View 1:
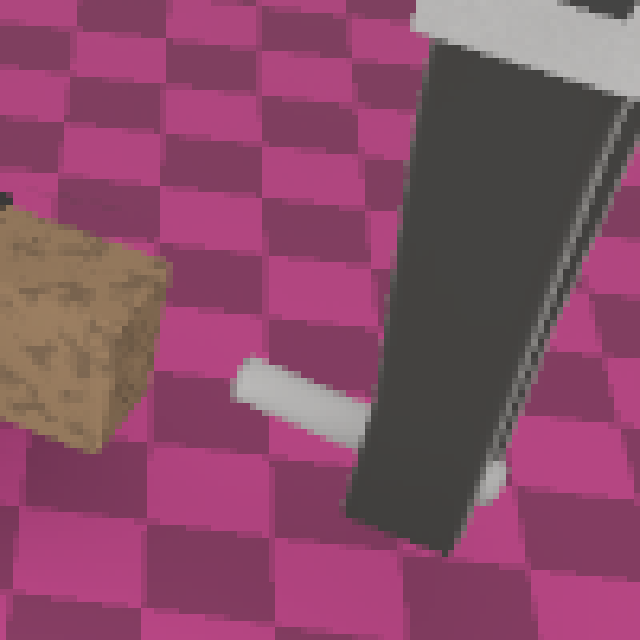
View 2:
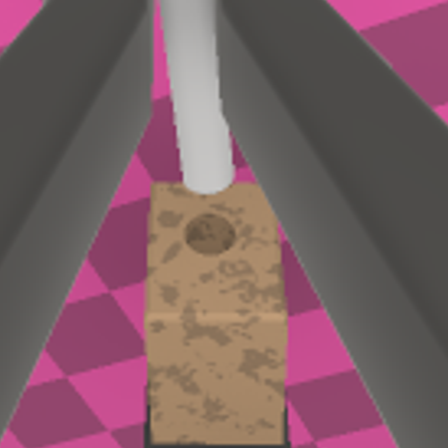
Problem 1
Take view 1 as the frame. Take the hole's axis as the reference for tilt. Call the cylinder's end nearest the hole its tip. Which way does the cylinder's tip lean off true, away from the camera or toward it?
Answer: Toward

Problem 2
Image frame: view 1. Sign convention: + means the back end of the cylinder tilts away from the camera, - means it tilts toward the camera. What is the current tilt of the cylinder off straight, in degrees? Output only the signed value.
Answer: +9

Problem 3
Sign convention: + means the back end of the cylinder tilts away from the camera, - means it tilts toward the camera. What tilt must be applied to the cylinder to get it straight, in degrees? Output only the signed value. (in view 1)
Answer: -9

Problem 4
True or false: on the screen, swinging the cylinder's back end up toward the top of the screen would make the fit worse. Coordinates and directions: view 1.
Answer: False

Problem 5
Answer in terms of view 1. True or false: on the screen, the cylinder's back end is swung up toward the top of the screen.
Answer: False

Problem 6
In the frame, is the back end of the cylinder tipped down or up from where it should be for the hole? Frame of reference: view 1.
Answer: down

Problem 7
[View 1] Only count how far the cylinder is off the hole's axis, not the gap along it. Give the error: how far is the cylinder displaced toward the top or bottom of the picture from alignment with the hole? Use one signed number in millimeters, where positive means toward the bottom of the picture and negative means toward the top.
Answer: -4.1 mm

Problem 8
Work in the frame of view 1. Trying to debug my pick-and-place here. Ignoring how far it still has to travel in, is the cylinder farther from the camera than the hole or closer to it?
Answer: Closer

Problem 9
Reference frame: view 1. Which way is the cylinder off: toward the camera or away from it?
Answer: Toward the camera, 3.1 mm.
